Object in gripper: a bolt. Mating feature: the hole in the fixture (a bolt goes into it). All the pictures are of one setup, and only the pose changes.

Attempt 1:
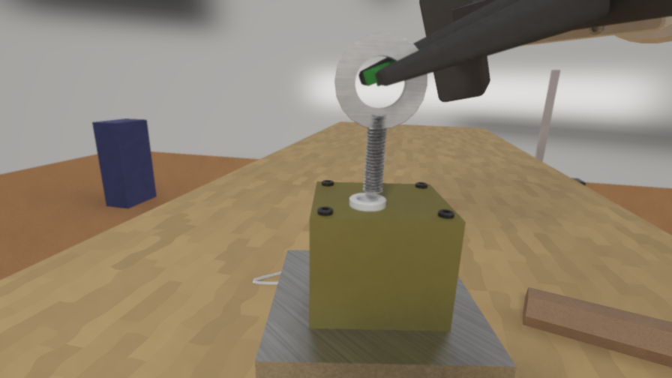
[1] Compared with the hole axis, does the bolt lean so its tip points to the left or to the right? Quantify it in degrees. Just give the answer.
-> 1° left

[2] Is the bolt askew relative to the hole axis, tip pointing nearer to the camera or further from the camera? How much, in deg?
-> 1° further
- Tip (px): (372, 190)

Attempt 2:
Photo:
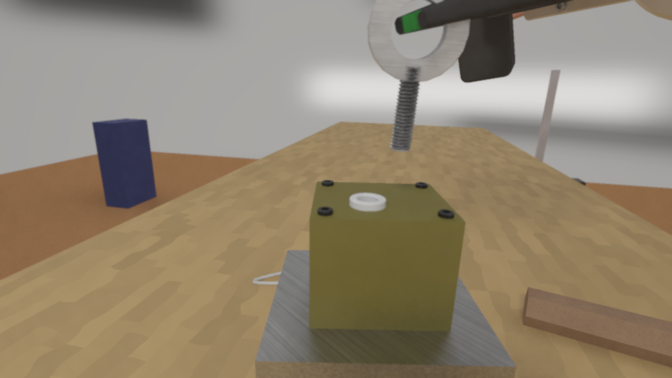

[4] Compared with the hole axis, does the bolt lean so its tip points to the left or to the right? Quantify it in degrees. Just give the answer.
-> 4° left

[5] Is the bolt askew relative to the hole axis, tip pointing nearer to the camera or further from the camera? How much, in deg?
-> 6° further
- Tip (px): (399, 149)

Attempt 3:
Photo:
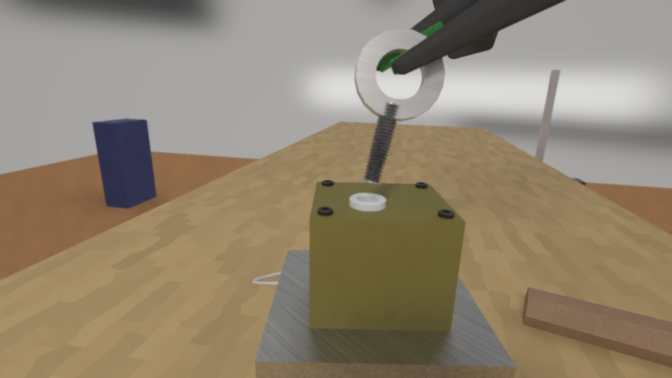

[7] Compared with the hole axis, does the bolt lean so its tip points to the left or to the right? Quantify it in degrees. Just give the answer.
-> 12° left

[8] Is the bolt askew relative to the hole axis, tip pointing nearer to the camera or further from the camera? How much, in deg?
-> 15° nearer
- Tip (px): (370, 182)

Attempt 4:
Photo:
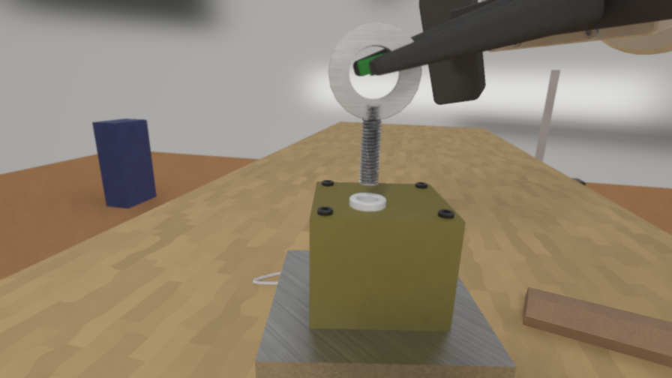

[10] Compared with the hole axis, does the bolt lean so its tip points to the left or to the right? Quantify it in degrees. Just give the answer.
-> 0°

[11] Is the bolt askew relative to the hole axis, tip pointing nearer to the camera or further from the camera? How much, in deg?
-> 0°
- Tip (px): (368, 183)

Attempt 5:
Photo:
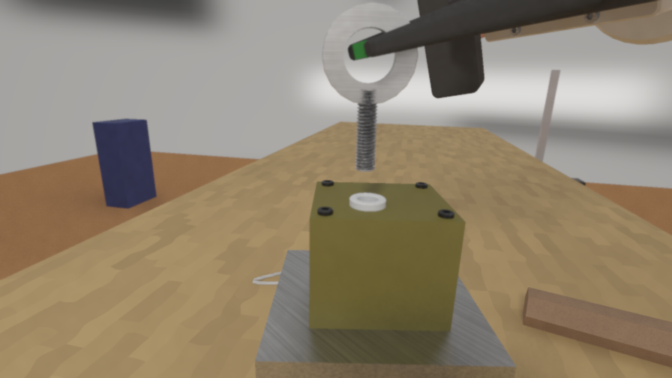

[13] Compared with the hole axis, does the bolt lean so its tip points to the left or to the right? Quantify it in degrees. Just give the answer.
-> 0°

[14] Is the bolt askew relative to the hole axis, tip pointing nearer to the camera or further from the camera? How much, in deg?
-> 3° further
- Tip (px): (364, 169)

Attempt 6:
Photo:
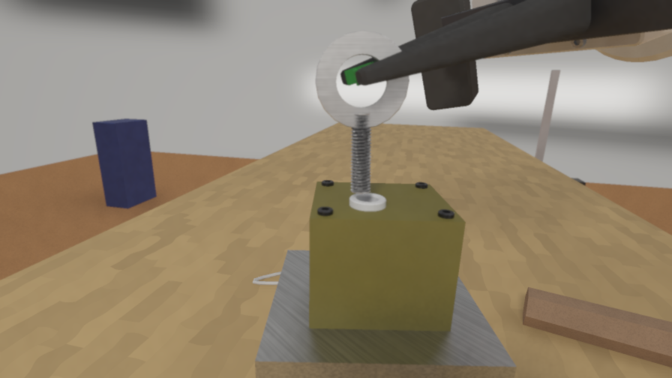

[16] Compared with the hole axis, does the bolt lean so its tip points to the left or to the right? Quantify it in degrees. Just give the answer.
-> 2° right

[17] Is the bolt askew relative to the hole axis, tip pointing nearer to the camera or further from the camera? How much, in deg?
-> 0°
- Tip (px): (360, 191)

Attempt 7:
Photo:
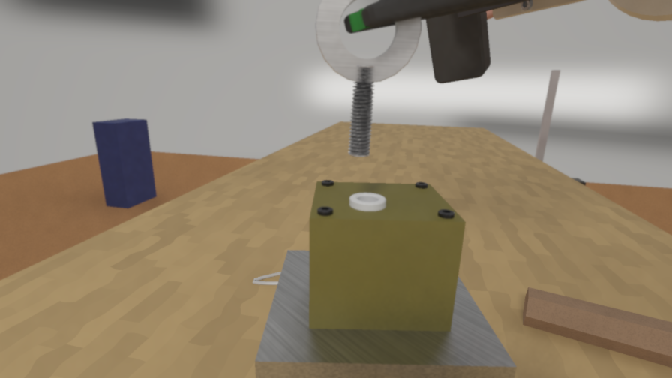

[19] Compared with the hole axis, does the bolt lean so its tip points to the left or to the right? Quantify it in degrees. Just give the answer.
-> 2° left

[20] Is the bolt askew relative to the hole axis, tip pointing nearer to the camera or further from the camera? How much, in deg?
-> 3° further
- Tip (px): (358, 154)

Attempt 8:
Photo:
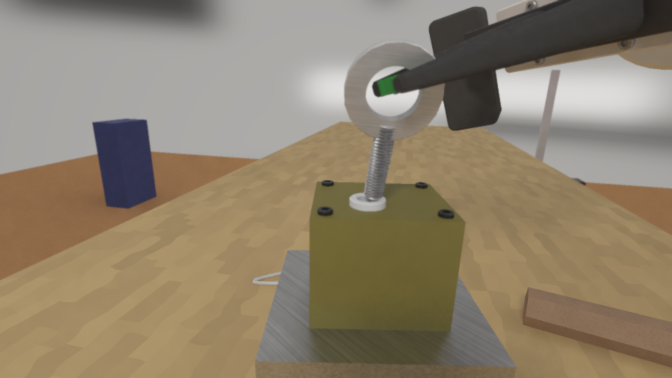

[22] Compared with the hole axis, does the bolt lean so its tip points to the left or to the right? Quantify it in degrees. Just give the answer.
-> 6° left

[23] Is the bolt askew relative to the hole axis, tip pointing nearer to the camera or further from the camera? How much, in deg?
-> 15° further
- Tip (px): (373, 195)
